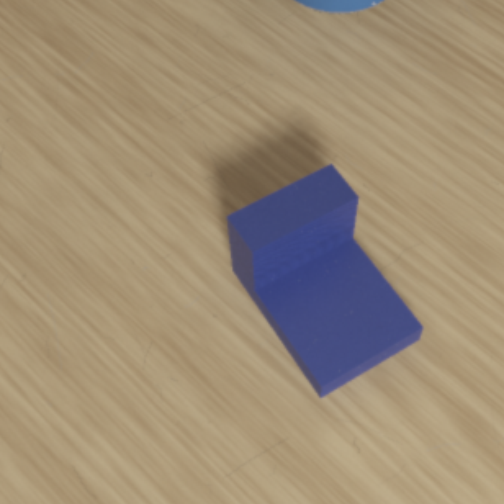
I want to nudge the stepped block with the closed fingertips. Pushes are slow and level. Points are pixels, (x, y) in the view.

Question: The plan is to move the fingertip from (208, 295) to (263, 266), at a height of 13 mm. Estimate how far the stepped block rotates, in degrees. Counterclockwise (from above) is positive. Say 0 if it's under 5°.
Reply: -18
